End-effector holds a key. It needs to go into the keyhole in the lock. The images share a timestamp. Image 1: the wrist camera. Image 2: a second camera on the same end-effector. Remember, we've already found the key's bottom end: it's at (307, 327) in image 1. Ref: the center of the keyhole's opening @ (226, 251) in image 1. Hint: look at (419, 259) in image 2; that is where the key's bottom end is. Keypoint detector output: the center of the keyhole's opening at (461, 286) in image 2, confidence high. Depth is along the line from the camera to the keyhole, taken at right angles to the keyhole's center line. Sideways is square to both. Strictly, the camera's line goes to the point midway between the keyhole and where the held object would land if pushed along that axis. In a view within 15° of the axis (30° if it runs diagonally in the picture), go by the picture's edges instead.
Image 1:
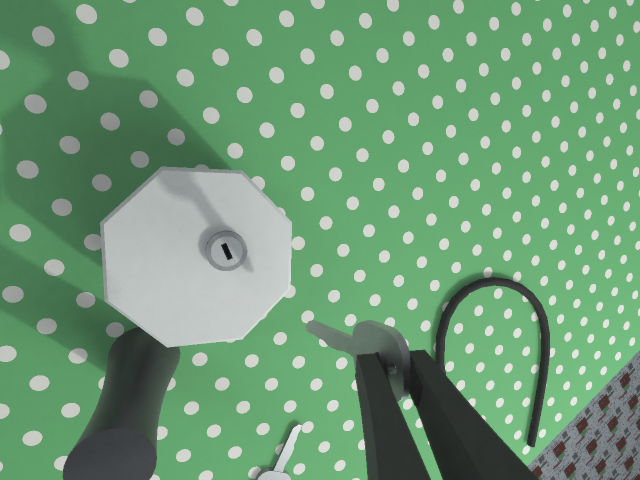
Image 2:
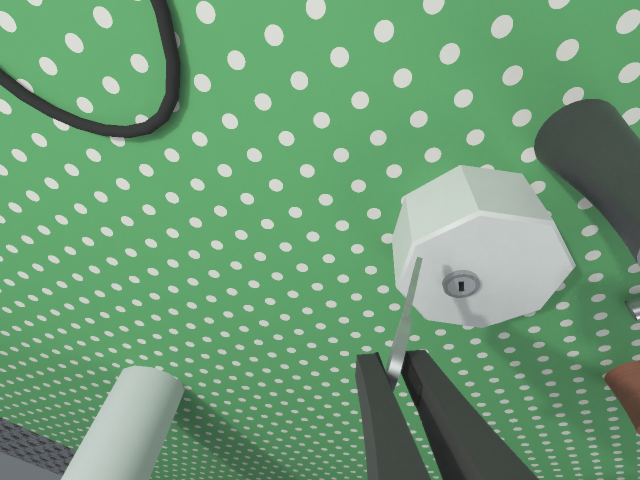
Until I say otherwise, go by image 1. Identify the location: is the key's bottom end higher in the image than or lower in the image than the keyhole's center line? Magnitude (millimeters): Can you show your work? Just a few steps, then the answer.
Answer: Tip at (307, 327), keyhole at (226, 251)
Gap along the axis ≈ 18.0 mm
Pushed straight in, it lands at (296, 312)
Its miss has a component of 67.1 px toward the bottom of the picture
Scale that way ≈ 2.17 px/mm
Offset = 67.1 / 2.17 = 30.9 mm
Final answer: lower, 30.9 mm
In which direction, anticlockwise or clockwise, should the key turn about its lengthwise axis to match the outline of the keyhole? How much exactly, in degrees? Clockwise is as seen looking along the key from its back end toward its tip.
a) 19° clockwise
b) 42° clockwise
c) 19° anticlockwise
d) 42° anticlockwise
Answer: c
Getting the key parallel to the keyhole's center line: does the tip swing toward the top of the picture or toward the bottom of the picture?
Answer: up
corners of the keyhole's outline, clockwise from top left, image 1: (220, 244), (226, 242), (233, 258), (227, 260)
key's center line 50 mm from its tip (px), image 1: (394, 366)
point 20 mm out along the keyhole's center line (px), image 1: (231, 261)
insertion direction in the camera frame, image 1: [-0.33, -0.15, 0.93]
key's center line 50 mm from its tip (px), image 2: (391, 374)
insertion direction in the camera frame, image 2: [0.10, -0.64, 0.76]
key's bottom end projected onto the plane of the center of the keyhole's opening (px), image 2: (414, 230)
